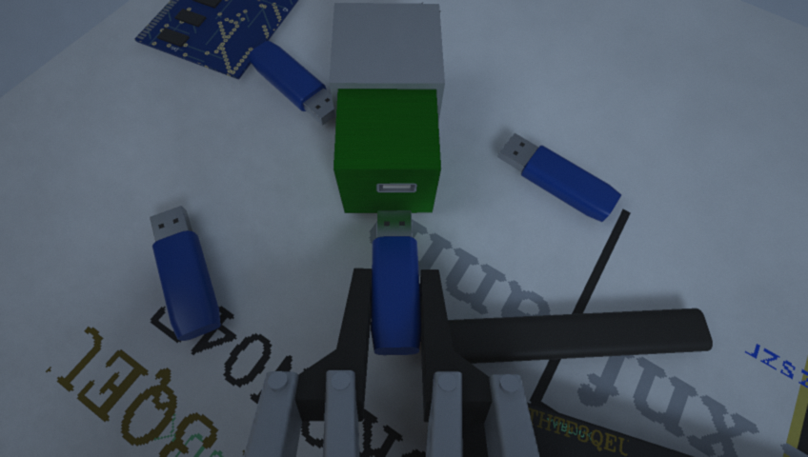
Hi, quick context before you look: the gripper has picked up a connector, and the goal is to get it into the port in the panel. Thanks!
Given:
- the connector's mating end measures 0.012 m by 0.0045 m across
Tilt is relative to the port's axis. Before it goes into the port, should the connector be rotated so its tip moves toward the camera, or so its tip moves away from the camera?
It should be rotated so its tip moves toward the camera.
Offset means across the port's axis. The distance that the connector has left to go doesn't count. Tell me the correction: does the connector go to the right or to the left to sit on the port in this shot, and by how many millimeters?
To the right, 1.0 millimeters
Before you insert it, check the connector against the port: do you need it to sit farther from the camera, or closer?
Closer
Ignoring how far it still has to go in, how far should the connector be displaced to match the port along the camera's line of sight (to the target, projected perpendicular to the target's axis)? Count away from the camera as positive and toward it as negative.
-6.6 mm
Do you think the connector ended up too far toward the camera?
No
